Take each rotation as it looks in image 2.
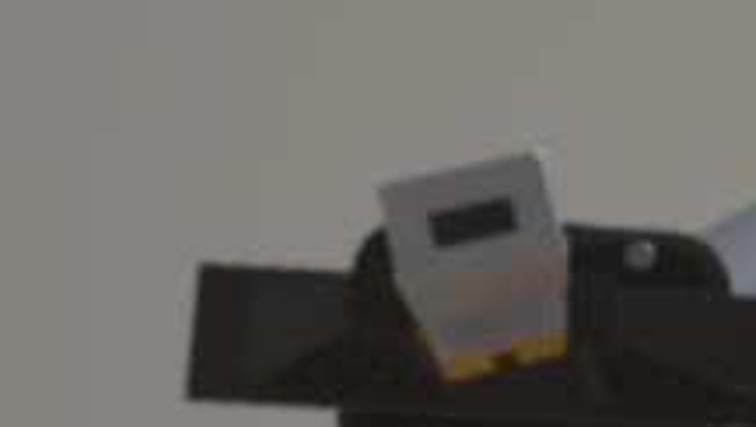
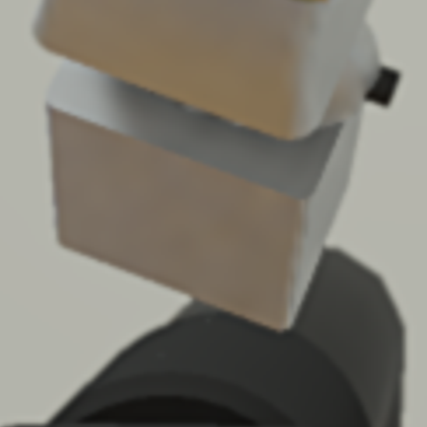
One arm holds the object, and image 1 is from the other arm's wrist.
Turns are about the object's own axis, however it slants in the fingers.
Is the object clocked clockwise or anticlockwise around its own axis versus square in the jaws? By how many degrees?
18° clockwise
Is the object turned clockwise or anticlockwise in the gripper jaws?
Clockwise
